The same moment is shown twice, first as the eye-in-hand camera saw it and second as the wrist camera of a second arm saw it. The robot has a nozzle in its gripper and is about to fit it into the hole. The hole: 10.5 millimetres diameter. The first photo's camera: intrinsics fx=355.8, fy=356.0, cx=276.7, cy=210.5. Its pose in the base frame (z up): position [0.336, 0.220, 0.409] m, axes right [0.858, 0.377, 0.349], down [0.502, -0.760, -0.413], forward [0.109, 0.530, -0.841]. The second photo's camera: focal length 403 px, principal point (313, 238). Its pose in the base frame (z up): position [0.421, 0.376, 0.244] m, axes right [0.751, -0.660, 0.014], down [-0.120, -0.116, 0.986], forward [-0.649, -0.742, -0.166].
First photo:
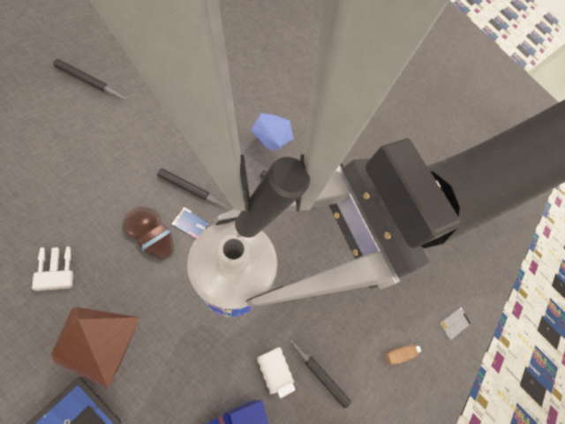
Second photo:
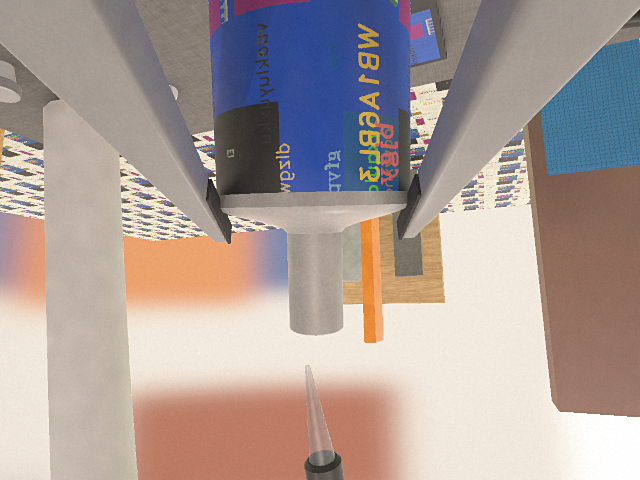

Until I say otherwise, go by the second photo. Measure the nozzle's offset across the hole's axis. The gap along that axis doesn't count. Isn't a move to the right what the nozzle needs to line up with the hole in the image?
Yes
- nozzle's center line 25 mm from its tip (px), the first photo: (247, 225)
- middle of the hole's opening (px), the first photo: (233, 248)
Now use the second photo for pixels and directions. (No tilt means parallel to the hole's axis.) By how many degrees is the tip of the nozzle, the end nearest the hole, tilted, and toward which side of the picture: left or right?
8° to the left
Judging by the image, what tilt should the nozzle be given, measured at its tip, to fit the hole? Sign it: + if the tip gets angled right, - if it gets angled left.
8°
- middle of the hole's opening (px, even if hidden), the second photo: (316, 327)
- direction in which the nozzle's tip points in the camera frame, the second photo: [-0.16, -0.99, -0.01]
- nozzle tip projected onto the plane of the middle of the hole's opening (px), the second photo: (306, 331)
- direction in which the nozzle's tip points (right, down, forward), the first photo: [-0.25, 0.23, 0.94]
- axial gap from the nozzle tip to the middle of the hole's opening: 9.7 mm
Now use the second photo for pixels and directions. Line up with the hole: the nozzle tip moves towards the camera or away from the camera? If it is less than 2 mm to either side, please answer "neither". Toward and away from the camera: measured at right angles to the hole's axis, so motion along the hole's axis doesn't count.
away
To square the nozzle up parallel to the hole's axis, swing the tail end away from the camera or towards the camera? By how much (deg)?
5 deg away
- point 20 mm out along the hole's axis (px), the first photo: (234, 238)
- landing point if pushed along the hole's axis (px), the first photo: (237, 241)
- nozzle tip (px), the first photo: (238, 236)
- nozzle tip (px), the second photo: (307, 365)
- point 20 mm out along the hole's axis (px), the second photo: (318, 396)
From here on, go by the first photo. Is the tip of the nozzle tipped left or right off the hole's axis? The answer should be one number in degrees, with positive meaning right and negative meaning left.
-7
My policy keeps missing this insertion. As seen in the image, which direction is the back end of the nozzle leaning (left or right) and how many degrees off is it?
Right, 7 degrees
